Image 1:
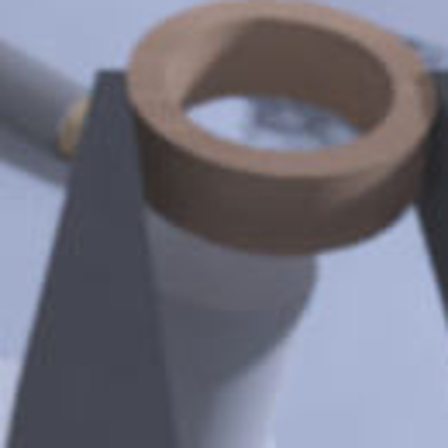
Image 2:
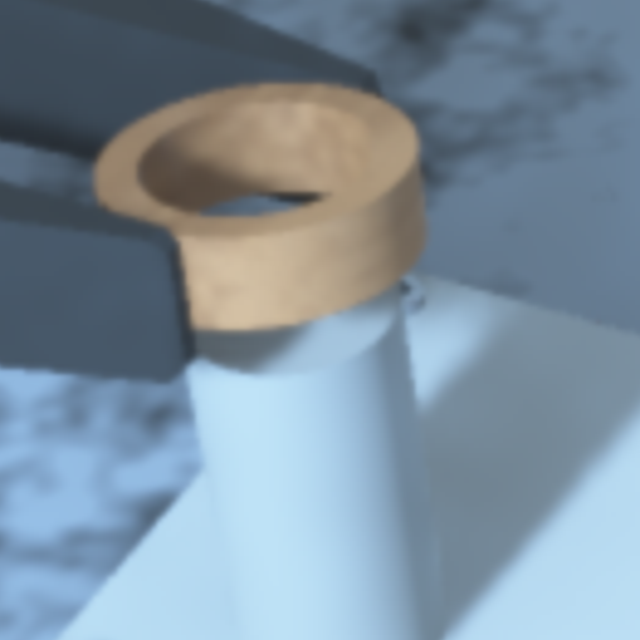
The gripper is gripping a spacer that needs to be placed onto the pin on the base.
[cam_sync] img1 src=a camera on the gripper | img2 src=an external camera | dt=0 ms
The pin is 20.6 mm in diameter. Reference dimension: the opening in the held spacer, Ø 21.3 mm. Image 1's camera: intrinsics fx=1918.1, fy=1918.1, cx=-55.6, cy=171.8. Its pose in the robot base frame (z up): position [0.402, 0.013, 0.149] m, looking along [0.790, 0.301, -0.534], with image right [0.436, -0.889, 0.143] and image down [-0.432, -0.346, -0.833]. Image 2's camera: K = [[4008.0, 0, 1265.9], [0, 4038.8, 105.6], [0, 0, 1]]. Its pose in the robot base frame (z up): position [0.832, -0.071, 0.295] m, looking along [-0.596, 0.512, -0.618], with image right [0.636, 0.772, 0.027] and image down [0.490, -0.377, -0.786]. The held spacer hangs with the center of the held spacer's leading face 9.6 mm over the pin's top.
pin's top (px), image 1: (215, 247)
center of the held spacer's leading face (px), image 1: (269, 161)
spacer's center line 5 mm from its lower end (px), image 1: (274, 119)
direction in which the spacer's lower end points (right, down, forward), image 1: [0.00, 0.79, 0.62]
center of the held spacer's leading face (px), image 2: (269, 249)
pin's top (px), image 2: (289, 302)
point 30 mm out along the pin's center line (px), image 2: (248, 46)
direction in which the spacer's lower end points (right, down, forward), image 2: [0.00, 0.88, 0.48]
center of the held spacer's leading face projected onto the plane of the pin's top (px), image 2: (283, 328)
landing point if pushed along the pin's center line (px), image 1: (246, 242)
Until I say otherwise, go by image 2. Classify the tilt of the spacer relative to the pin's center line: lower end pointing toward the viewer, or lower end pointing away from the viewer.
toward
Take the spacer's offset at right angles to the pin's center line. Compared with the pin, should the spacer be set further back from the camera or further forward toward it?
Further back
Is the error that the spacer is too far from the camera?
No
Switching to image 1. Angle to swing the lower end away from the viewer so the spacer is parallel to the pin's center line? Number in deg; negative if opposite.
-8
